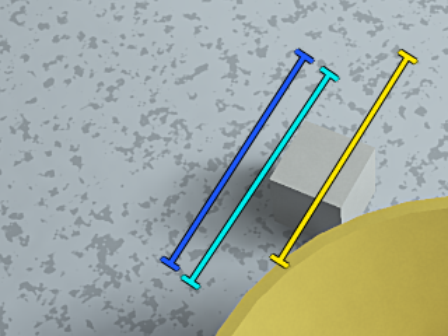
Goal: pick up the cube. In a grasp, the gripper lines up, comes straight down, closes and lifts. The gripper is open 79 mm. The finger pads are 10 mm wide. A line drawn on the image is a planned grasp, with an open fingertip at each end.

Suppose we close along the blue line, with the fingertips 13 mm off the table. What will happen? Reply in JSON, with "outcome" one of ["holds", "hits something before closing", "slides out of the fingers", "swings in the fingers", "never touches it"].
{"outcome": "never touches it"}
